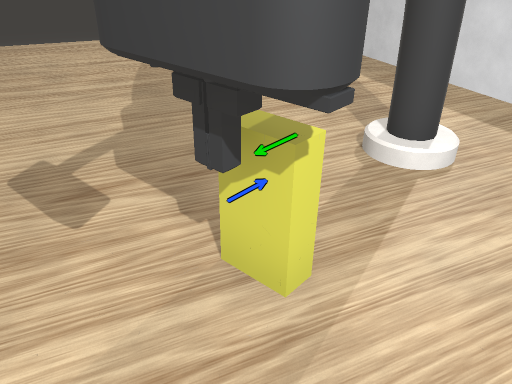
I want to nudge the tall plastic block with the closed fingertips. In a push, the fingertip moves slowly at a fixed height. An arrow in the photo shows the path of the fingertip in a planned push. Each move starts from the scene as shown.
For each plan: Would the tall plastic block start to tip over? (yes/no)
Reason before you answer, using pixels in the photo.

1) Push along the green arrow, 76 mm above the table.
Center of mass: [267, 202]
Path: [295, 135] to [256, 153]
The push is 76 mm up, and the edge of the base is 14 mm past the center of mass.
Tipping takes table friction over about 0.2, and most tables have more.
Answer: yes

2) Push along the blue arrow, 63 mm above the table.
Center of mass: [267, 202]
Path: [228, 200] to [265, 181]
The push is 63 mm up, and the edge of the base is 13 mm past the center of mass.
Tipping takes table friction over about 0.2, and most tables have more.
Answer: yes
